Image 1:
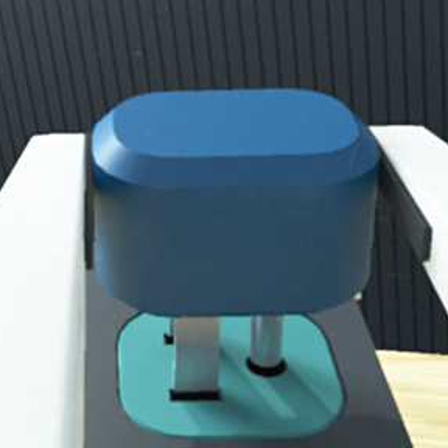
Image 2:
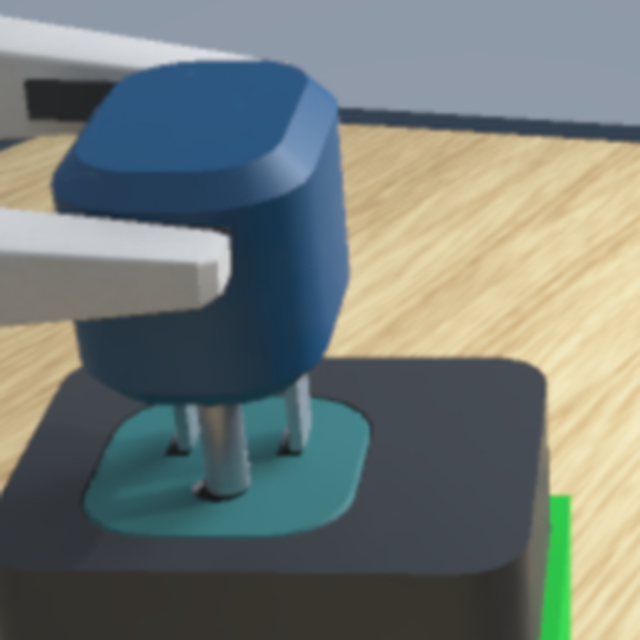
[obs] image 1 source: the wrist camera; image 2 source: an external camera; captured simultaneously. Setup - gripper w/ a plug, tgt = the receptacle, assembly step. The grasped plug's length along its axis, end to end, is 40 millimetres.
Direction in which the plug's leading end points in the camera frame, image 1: [0.03, 0.92, 0.39]
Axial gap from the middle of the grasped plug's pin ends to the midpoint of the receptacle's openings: 0.2 mm
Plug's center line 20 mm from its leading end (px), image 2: (218, 294)
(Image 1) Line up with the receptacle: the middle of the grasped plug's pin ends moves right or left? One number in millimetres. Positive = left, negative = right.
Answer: -0.1
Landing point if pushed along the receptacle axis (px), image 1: (226, 360)
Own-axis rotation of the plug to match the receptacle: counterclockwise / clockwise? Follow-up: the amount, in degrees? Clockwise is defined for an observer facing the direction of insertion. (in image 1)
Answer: 0 degrees
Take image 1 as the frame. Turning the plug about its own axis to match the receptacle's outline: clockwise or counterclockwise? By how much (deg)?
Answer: 0 degrees
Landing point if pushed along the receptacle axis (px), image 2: (238, 462)
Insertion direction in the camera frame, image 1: [0.03, 0.92, 0.39]
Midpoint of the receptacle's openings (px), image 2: (229, 462)
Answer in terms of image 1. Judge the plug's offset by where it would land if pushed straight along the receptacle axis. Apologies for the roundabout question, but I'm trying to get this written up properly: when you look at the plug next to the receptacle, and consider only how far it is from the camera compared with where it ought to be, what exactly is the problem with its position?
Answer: It's too far from the camera
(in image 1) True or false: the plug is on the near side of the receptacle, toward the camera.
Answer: False
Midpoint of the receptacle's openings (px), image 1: (226, 364)
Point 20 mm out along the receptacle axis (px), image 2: (209, 295)
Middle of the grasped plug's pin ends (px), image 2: (238, 461)
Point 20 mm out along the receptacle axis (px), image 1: (229, 250)
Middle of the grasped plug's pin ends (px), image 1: (226, 359)
